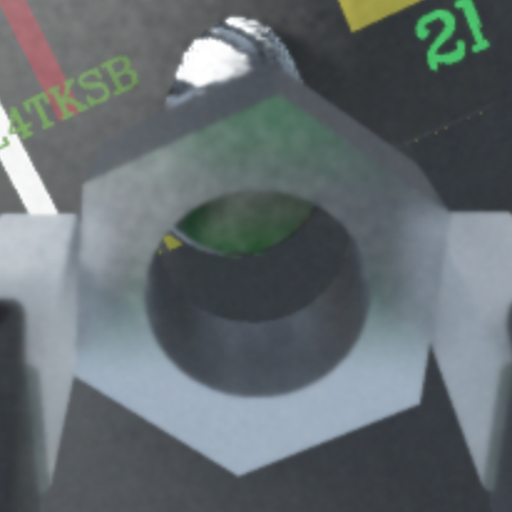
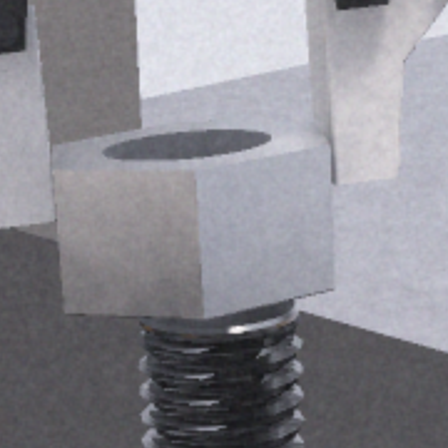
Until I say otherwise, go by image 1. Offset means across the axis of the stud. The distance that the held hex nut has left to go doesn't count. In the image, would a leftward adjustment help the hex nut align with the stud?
Yes
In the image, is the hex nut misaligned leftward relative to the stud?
No
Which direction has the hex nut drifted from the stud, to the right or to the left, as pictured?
It has drifted to the right.
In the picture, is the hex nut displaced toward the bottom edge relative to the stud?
Yes
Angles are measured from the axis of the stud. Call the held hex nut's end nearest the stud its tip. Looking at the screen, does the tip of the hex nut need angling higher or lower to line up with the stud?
Lower
